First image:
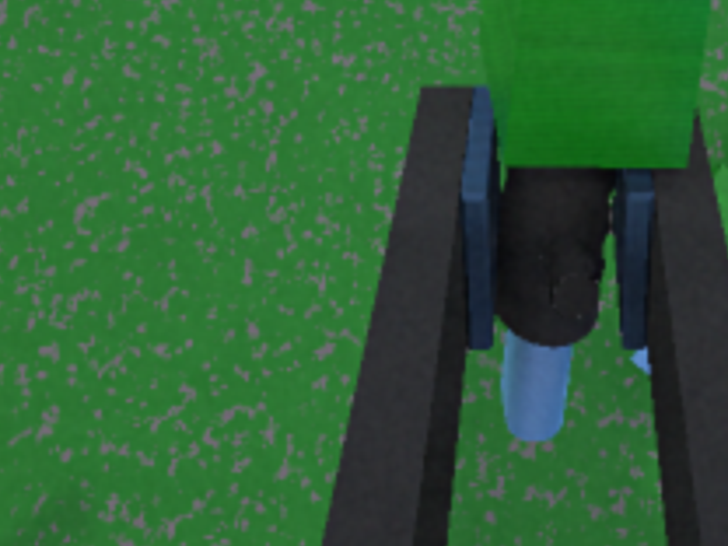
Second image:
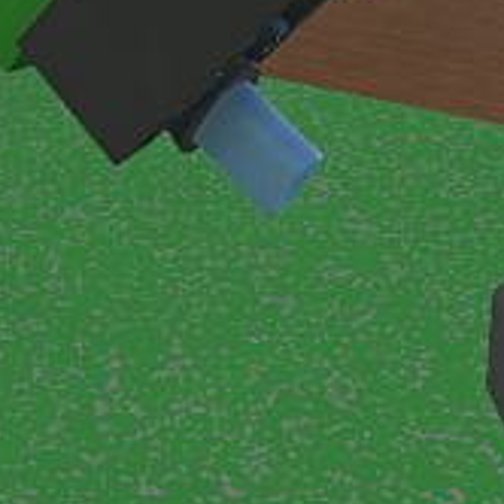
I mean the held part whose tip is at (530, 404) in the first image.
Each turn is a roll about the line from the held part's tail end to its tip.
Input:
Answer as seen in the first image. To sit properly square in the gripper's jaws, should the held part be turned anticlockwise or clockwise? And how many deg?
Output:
9 deg clockwise
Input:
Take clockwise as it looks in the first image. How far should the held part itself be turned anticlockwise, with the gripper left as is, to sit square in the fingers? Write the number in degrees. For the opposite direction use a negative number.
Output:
-9
